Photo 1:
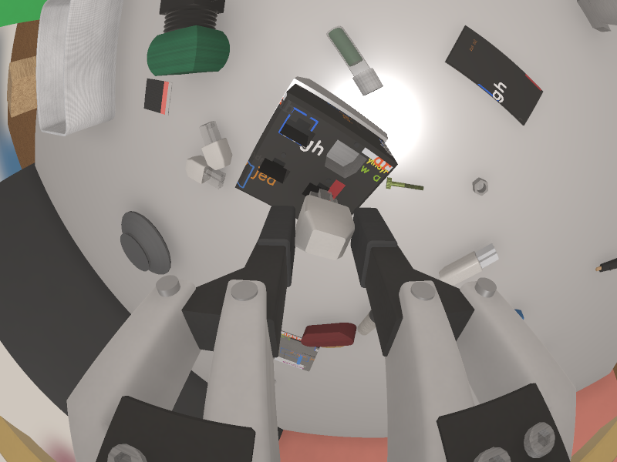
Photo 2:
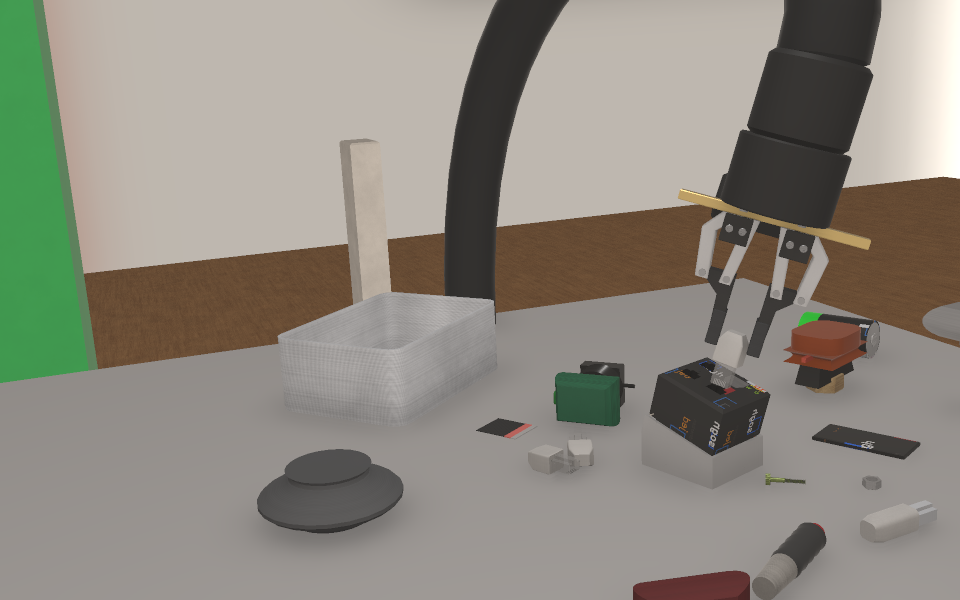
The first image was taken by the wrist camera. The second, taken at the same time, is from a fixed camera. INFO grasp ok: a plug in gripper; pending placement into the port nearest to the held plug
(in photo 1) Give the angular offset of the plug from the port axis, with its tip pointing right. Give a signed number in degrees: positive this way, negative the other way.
-2
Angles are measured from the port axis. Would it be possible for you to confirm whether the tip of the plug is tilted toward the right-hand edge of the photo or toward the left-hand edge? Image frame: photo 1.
It is tilted toward the left-hand edge.
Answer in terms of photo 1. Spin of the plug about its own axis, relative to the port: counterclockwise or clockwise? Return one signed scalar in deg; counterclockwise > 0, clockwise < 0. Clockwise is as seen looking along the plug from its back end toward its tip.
14
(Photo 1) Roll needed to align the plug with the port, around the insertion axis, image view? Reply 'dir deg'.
cw 14
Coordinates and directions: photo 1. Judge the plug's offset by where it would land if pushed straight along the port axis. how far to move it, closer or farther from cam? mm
closer, 0.9 mm
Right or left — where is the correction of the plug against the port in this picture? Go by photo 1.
Left
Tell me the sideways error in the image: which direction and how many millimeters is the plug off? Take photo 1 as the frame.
Right, 1.7 mm
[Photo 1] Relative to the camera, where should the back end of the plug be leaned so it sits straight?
Away from the camera
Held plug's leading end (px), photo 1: x=321, y=201
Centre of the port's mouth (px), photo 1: x=317, y=194
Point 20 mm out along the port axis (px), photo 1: x=315, y=223
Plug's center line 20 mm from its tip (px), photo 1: x=323, y=222
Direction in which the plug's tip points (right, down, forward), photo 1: [0.01, -0.47, 0.88]
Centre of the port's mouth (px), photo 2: x=716, y=389
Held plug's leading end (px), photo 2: x=720, y=385
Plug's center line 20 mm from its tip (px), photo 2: x=729, y=355
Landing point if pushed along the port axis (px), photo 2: x=718, y=390
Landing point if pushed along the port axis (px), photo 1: x=321, y=196
